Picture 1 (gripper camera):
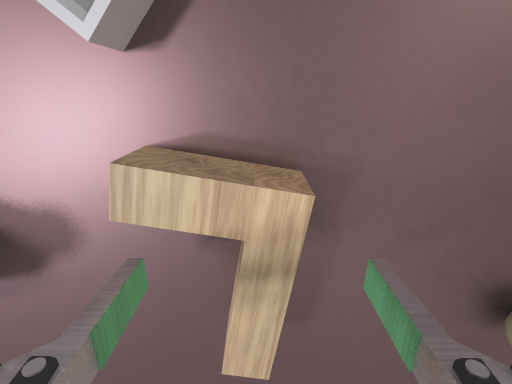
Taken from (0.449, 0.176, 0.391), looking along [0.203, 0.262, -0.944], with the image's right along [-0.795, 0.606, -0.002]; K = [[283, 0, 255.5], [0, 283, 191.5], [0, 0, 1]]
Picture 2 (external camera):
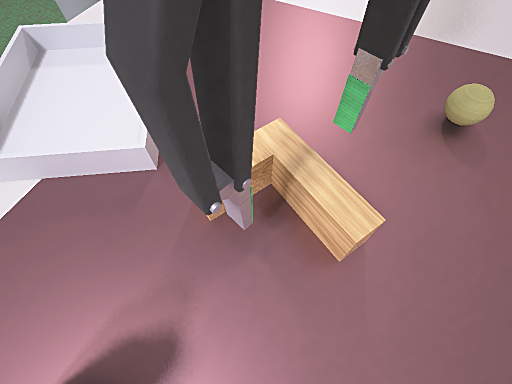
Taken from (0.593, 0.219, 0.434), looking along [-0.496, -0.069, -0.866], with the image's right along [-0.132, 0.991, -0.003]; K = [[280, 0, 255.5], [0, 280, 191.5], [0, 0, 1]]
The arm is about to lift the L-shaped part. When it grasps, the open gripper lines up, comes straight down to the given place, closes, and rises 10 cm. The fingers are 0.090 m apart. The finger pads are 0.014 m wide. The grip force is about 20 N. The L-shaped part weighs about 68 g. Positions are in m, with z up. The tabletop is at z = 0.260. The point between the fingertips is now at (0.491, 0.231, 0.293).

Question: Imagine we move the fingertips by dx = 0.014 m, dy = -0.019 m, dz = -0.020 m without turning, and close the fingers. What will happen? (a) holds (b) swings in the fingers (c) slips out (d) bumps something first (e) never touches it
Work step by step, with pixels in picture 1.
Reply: Open fingertips: (111, 235) and (304, 236)
Their height above the table: 0.013 m
Way in: clear.
The fingers overlap it by 0.022 m from their tips.
Width at the pads: 0.022 m
Once gripped, the pads press on it head-on.
Weight: about 68 g
Center of mass: (238, 243), 0.013 m horizontally from the middle of where it's gripped
The pads can hold that.
Answer: a
